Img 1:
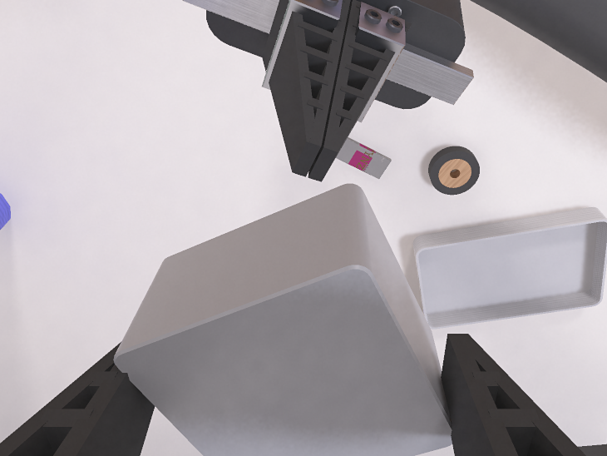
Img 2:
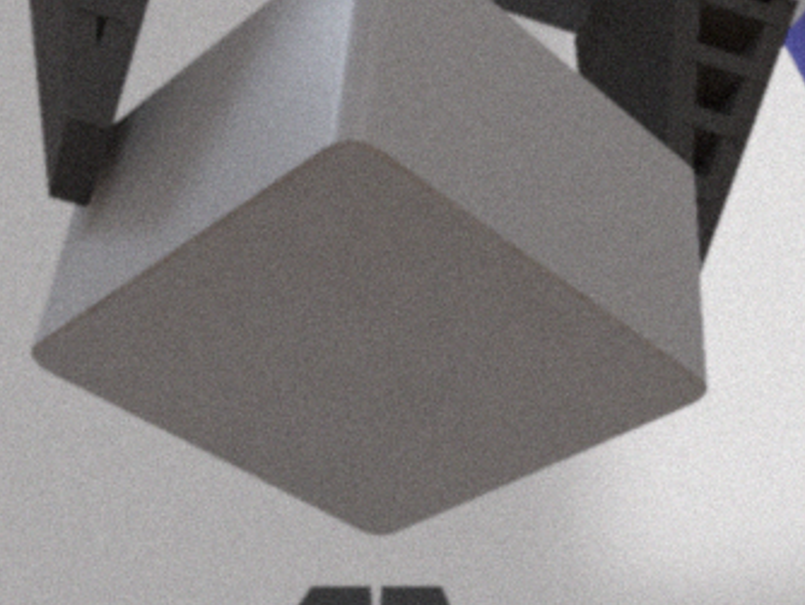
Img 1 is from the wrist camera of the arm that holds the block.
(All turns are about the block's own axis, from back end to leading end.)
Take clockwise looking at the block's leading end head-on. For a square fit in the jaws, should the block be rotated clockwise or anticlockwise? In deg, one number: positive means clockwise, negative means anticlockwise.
-25
